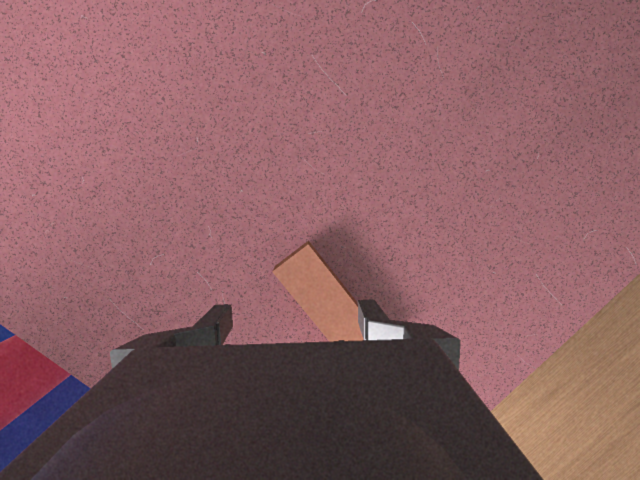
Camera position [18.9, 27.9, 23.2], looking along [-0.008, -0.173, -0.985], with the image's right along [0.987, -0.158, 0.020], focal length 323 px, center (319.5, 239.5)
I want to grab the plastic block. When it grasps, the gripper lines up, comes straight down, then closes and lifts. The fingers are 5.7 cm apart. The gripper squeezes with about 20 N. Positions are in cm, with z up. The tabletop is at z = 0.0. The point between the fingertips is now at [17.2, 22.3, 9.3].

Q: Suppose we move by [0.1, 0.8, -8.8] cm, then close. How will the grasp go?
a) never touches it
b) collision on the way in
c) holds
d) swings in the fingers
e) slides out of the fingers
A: e

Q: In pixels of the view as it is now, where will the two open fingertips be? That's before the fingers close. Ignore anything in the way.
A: [262, 255] and [341, 253]

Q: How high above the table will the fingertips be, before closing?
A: 0.5 cm

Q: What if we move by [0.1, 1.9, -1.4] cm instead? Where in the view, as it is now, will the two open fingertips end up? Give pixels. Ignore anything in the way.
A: [233, 266] and [349, 262]

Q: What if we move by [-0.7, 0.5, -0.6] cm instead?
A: [220, 302] and [340, 298]

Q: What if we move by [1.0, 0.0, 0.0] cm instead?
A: [253, 311] and [378, 307]

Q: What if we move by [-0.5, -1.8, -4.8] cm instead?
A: [249, 312] and [342, 309]

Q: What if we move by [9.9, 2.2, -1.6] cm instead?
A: [431, 228] and [546, 224]

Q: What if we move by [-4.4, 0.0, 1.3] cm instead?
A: [120, 344] and [257, 339]
